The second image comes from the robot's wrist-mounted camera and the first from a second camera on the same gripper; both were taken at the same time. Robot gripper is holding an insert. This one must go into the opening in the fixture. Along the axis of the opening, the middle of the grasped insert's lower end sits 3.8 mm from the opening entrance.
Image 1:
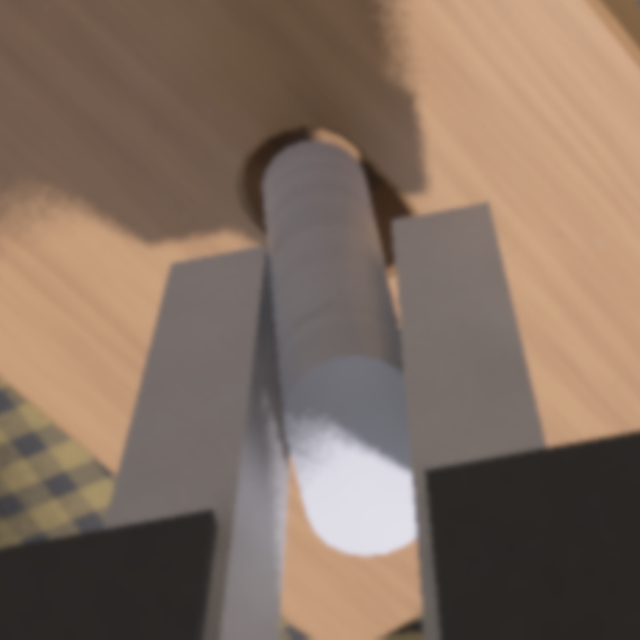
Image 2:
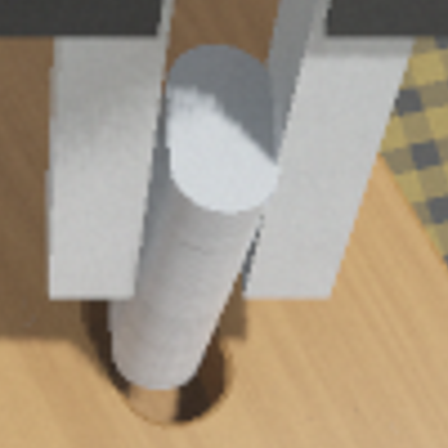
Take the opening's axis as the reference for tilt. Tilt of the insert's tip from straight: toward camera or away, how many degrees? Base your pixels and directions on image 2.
Toward, 8°
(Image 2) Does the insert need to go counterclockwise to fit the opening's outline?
Yes
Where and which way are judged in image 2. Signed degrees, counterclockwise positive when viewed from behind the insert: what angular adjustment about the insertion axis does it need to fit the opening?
+27
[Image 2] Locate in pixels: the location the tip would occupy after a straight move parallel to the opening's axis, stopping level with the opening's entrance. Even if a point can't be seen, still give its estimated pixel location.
x=151, y=328
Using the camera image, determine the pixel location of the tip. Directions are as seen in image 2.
x=154, y=317
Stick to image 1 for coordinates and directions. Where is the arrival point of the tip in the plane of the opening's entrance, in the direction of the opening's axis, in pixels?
x=321, y=200
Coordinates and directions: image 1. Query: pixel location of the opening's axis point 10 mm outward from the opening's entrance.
x=333, y=269
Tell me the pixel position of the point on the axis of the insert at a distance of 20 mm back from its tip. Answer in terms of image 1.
x=340, y=327
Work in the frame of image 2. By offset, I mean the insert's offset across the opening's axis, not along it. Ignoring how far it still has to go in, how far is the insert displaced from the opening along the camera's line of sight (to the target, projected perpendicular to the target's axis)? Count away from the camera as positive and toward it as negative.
+1.1 mm
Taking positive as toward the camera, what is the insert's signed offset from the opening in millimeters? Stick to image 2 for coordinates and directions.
-1.1 mm
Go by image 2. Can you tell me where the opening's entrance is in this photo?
x=157, y=339
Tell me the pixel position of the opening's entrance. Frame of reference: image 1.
x=329, y=209
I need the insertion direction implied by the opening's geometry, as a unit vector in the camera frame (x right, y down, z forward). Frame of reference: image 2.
[0.00, 0.22, 0.98]
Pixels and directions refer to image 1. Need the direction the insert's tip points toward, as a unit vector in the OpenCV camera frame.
[-0.09, -0.31, 0.95]
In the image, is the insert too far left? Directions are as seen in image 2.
Yes
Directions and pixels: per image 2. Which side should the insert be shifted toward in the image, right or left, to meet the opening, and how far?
Right, 0.9 mm
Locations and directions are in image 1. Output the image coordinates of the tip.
x=322, y=221
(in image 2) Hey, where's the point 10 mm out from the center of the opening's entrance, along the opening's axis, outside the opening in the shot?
x=165, y=309
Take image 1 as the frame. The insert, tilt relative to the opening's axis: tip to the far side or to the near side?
Far side
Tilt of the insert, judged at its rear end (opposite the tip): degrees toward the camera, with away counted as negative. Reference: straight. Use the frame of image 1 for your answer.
8°
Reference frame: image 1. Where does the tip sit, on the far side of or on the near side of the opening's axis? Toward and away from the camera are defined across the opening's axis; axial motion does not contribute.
Near side
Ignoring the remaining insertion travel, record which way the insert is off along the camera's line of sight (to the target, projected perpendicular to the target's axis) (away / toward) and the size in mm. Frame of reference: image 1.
Toward, 1.2 mm
